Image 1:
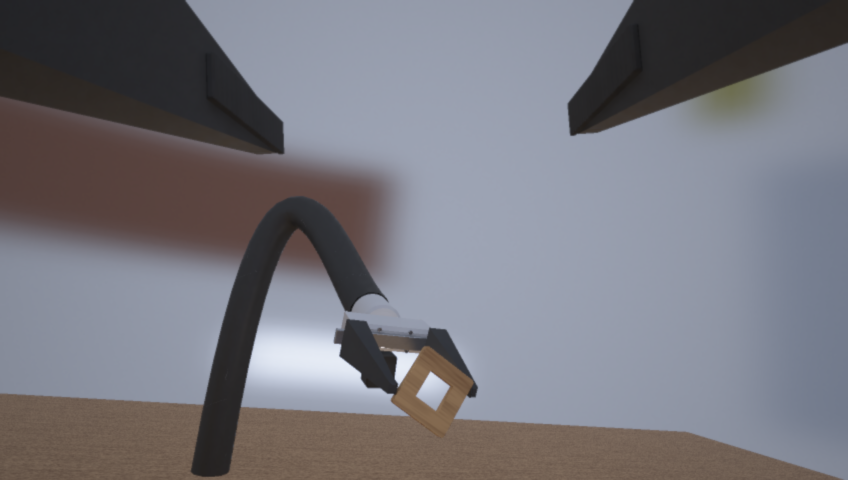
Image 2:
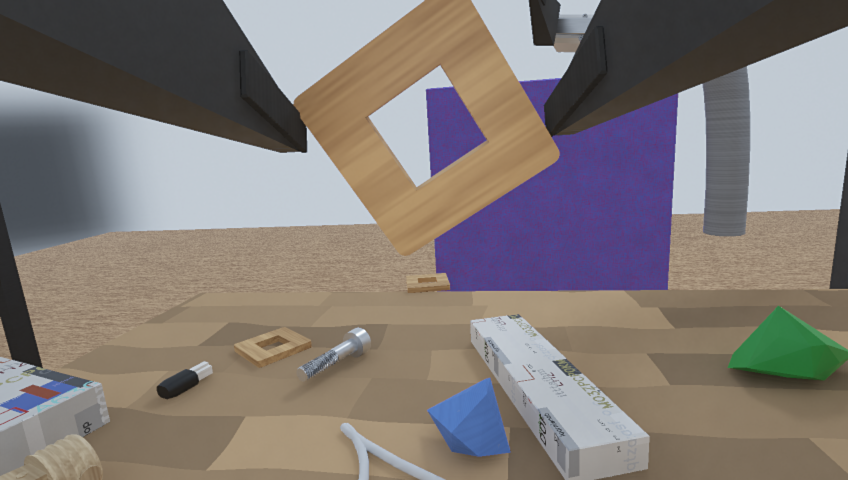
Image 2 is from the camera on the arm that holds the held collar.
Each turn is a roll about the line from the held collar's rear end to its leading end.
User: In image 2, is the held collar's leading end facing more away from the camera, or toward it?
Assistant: away
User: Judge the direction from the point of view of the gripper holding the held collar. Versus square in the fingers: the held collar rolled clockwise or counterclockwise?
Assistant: counterclockwise
